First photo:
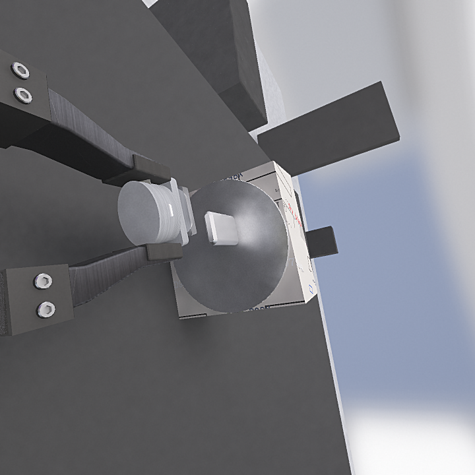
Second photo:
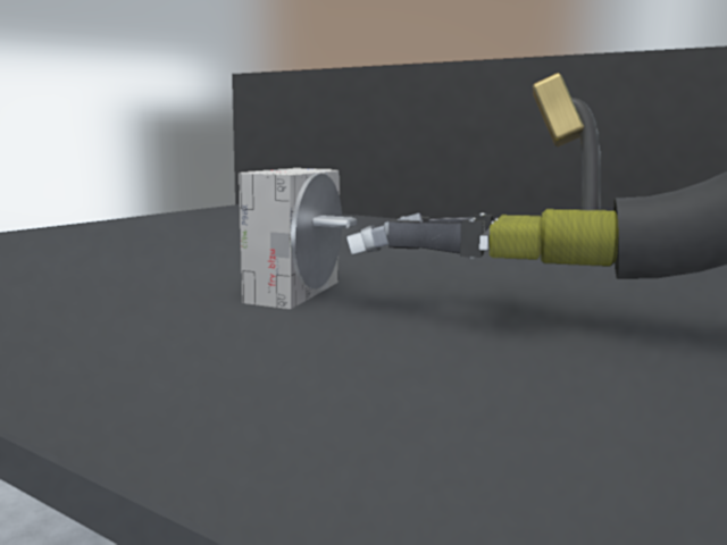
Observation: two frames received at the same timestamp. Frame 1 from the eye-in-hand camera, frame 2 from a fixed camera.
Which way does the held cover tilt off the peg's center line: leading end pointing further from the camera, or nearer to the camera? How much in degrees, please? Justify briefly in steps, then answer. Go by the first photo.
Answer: Leading end at (181, 212)
50 mm back along its center line: (151, 214)
If it were straight, that would be at (122, 202)
The difference has a component of 24.9 px nearer to the camera
At about 1.35 px/mm, that's 24.9 / 1.35 = 18.4 mm
Its back end leans asin(18.4 / 50) = 22° that way, so its leading end points further from the camera
Final answer: further, 22°
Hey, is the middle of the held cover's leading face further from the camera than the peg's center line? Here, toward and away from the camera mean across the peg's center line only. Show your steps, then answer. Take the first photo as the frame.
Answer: The first photo: leading end at (181, 212), peg at (209, 227)
The second photo: leading end at (352, 244), peg at (353, 223)
Let g be the gap along the axis, d the offset away from the first photo's camera, and s the offset downward in the first photo
s ≈ -7.7 mm
In the first photo it looks 20.7 mm out along the axis: 0.54 g + 0.84 d + 0.03 s = 20.7
In the second photo it looks 1.0 mm out along the axis: 0.94 g - 0.08 d + 0.34 s = 1.0
Solving: g = 5.7 mm, d = 21.3 mm
Final answer: yes
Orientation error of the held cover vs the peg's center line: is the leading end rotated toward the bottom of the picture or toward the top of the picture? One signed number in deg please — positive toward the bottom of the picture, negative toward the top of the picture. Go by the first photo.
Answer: -4
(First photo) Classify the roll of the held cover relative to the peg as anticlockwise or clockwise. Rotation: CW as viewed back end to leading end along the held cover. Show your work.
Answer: Across its leading end, its midline runs from (176, 189) to (186, 235)
Matched to the peg, that would run from (174, 189) to (187, 235)
So it's rolled about 4° clockwise
Final answer: clockwise
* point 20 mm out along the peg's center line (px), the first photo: (191, 226)
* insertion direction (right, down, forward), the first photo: [0.45, 0.03, 0.89]
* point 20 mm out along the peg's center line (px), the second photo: (373, 224)
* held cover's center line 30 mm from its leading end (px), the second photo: (384, 235)
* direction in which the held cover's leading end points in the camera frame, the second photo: [-0.95, 0.26, 0.18]
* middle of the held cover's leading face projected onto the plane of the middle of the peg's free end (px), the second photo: (346, 243)
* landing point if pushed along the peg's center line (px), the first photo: (186, 213)
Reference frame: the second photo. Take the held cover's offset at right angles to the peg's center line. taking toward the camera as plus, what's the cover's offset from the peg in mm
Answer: +12.0 mm
